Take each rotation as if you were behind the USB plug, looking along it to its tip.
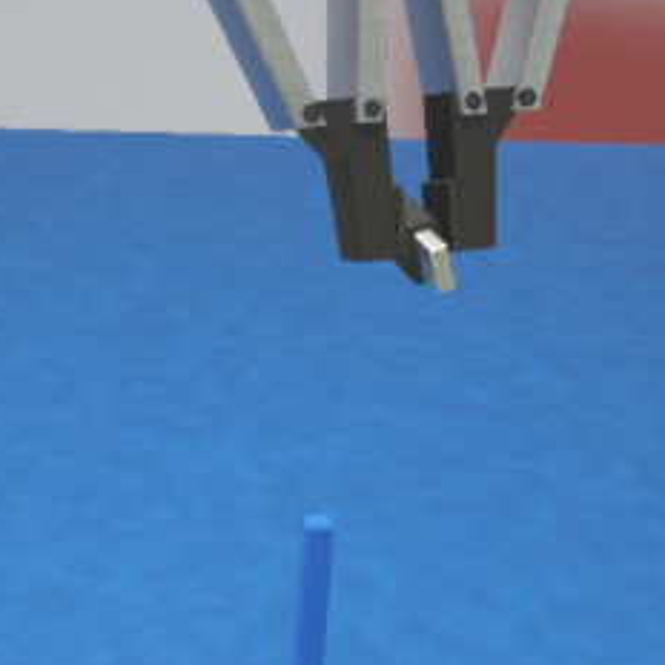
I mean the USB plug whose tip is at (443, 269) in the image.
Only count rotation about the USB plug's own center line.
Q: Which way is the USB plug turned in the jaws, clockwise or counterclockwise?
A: clockwise
